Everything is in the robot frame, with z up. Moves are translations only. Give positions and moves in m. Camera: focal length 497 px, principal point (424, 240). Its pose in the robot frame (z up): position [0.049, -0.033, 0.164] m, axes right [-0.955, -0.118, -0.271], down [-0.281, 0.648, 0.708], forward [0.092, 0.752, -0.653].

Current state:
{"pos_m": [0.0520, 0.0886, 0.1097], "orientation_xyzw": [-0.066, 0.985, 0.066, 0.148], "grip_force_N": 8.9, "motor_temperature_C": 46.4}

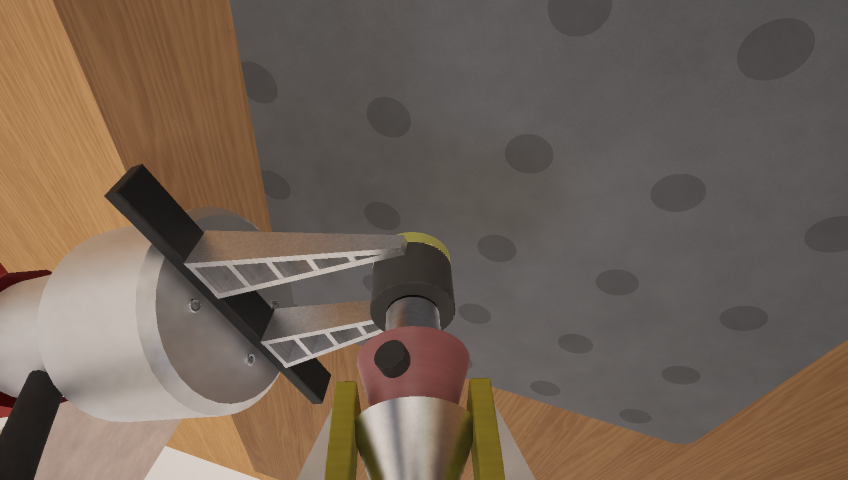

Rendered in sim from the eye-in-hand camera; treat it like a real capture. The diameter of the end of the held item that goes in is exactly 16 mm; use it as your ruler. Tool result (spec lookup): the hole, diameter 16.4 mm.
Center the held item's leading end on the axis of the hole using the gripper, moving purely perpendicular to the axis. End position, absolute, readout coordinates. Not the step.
[0.0512, 0.0936, 0.1103]
